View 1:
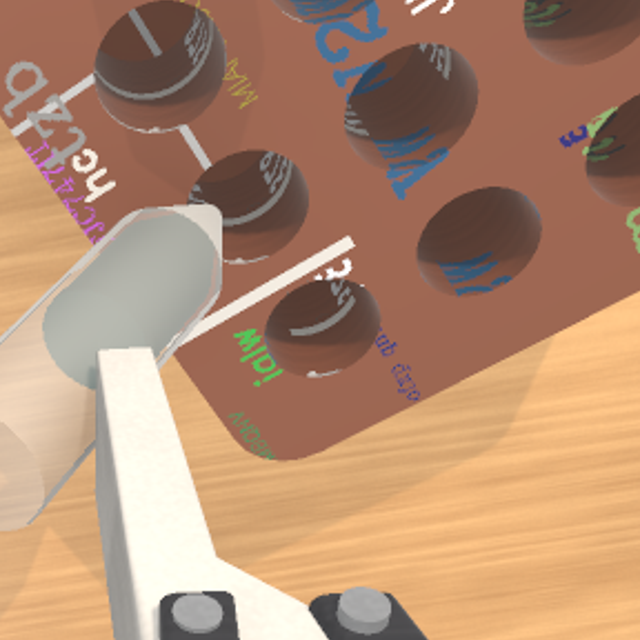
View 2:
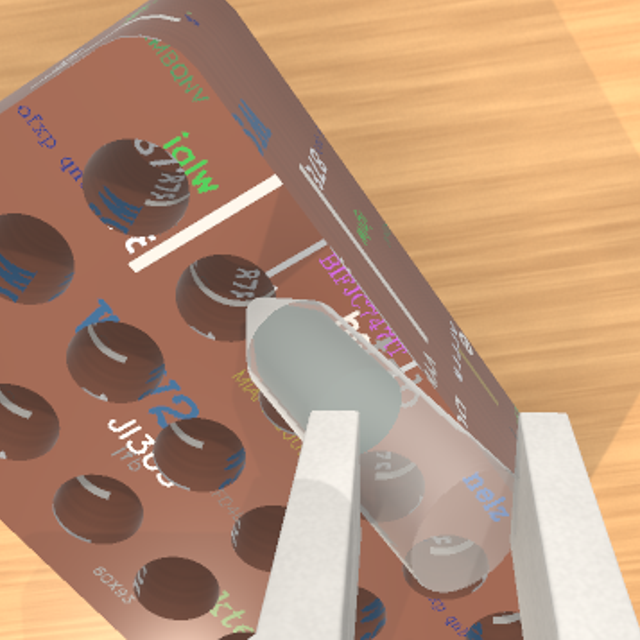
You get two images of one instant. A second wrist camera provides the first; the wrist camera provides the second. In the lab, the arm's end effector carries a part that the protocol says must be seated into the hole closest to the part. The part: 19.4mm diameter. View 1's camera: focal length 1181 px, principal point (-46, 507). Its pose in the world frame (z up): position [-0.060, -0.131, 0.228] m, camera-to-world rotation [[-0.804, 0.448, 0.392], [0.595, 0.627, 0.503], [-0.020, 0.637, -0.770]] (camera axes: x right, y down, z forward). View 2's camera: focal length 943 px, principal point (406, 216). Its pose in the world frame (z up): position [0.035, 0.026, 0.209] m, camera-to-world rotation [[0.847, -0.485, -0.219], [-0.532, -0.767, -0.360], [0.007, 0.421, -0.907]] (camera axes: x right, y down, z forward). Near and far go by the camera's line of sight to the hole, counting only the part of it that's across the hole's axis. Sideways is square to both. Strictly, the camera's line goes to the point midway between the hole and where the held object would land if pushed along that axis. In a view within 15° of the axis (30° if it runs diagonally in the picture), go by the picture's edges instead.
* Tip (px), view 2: (258, 308)
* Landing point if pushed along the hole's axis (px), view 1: (205, 209)
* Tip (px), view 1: (208, 217)
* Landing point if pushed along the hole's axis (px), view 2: (260, 300)
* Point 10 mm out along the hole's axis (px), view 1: (257, 236)
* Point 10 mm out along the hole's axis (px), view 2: (217, 325)
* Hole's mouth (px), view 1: (246, 208)
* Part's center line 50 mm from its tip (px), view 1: (62, 375)
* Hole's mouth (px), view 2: (226, 299)
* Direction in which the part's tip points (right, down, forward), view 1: [0.53, -0.58, 0.62]

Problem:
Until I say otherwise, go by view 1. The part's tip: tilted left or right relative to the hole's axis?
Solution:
Right

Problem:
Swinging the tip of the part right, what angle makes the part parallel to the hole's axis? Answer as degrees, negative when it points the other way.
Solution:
-29
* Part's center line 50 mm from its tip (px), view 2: (387, 443)
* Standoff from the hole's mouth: 3.1 mm
